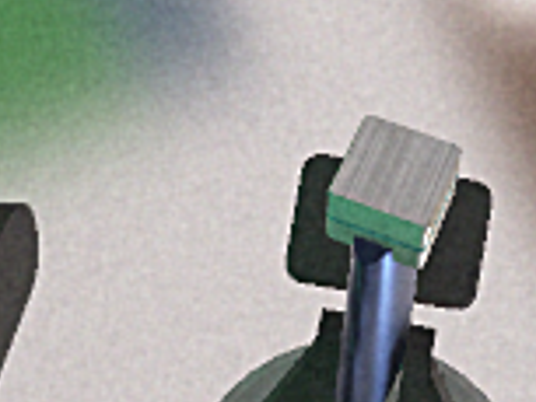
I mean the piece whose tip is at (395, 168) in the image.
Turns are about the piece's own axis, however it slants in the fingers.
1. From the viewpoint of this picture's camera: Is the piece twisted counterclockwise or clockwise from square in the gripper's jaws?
clockwise
